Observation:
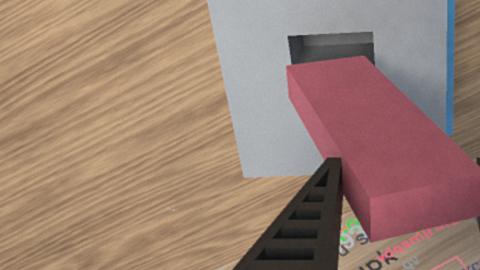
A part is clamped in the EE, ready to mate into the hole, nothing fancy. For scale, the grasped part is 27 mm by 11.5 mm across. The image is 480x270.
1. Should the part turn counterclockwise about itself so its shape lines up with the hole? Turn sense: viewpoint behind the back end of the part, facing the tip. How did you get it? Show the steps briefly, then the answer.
Across its tip, its midline runs from (287, 81) to (364, 71)
Matched to the hole, that would run from (287, 83) to (364, 69)
So it's rolled about 3° clockwise
Answer: Yes
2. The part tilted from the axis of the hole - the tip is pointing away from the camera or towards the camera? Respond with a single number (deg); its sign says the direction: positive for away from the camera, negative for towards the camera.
+6
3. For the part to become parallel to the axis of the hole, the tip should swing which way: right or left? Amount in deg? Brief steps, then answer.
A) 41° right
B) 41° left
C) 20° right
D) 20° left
Tip at (326, 76)
50 mm back along its center line: (379, 143)
If it were straight, that would be at (309, 150)
The difference has a component of 66.1 px right
At about 3.85 px/mm, that's 66.1 / 3.85 = 17.2 mm
Its back end leans asin(17.2 / 50) = 20° that way, so its tip points left
Answer: C
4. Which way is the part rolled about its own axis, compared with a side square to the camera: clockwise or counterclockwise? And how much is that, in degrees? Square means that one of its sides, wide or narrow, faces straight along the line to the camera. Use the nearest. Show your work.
Across its tip, its midline runs from (287, 81) to (364, 71)
Square to the camera, that would run from (295, 101) to (358, 51)
So it's rolled about 33° clockwise
Answer: 33° clockwise
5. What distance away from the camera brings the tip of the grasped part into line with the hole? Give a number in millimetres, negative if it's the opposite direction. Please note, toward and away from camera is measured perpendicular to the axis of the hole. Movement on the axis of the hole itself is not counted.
-2.0
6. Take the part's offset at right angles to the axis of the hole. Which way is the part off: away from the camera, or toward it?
away
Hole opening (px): (332, 53)
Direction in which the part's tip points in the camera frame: [-0.35, -0.45, 0.82]
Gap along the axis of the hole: 17.0 mm
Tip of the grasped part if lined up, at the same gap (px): (328, 71)
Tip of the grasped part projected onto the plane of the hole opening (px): (330, 58)
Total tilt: 21°
